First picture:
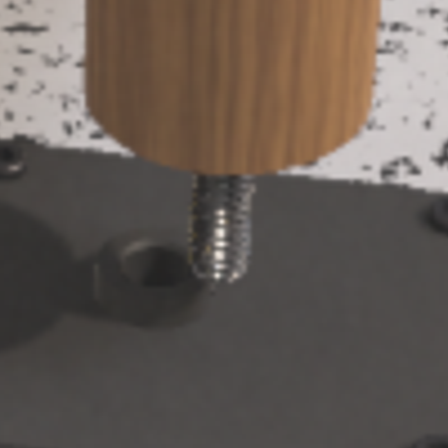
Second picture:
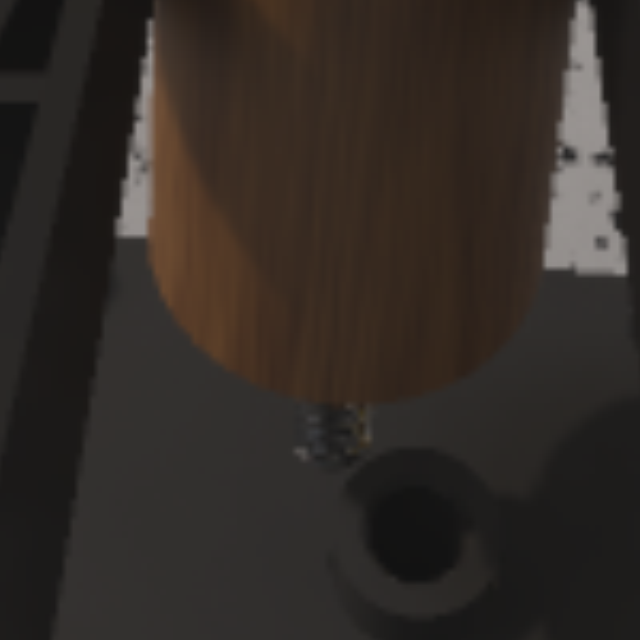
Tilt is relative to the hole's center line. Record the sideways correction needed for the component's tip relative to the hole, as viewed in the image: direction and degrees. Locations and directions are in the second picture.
Right, 2°

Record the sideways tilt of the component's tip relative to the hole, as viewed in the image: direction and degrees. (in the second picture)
Left, 2°

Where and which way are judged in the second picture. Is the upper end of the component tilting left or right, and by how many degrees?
Right, 2 degrees

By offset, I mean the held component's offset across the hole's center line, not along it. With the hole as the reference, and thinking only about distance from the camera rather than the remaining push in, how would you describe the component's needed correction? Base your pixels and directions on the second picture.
Closer to the camera

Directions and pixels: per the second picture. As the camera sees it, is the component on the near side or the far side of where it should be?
the far side

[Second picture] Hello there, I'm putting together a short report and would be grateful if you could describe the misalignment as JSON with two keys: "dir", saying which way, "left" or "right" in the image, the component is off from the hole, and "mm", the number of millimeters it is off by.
{"dir": "left", "mm": 7}
